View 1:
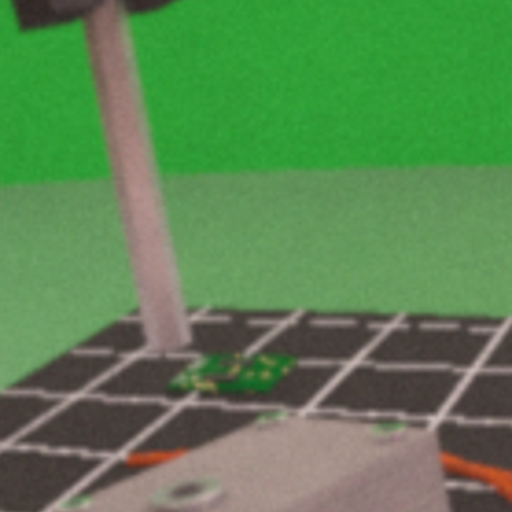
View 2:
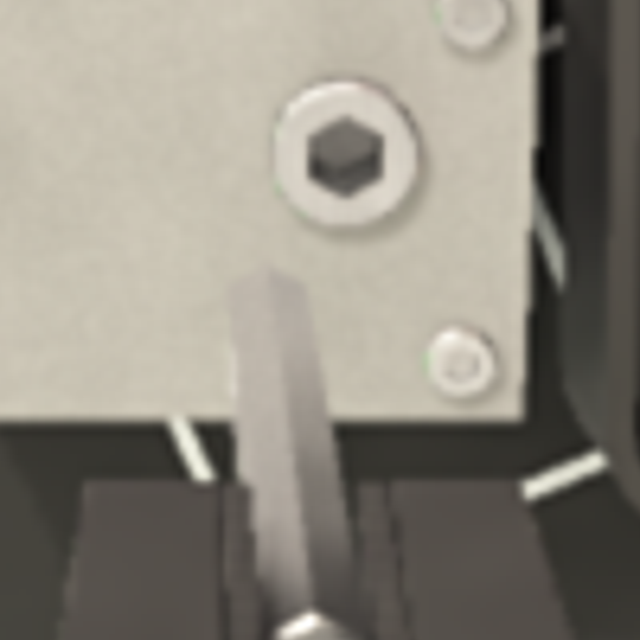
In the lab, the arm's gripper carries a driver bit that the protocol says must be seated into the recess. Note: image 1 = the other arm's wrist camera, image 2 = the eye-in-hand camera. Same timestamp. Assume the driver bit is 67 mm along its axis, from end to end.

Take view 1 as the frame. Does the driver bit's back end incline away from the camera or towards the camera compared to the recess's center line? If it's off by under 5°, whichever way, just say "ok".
ok
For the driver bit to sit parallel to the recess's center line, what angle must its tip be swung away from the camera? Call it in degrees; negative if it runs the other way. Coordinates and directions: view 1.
-1.7
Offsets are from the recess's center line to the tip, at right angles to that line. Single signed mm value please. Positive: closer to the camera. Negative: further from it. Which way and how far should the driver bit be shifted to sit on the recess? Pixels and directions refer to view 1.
8.5
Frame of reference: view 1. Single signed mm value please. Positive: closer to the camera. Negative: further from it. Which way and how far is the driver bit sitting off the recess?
-8.5
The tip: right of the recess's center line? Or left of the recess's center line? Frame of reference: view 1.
right
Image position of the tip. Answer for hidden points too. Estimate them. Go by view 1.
(170, 347)
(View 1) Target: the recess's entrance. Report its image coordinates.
(185, 490)
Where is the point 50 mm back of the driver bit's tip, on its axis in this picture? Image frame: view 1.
(107, 36)
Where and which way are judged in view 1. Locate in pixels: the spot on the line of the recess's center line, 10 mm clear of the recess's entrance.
(170, 430)
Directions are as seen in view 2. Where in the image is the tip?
(266, 306)
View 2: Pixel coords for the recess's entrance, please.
(345, 157)
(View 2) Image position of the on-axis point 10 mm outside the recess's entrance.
(353, 193)
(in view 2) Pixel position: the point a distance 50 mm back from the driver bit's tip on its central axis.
(298, 556)
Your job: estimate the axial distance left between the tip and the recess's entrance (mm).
21.2 mm
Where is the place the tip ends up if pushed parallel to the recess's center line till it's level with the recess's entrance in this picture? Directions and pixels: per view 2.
(256, 220)
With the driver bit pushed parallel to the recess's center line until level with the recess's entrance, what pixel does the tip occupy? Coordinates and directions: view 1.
(200, 471)
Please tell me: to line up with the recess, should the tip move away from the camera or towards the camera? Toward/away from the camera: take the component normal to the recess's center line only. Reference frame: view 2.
towards
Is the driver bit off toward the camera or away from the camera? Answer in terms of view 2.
away from the camera
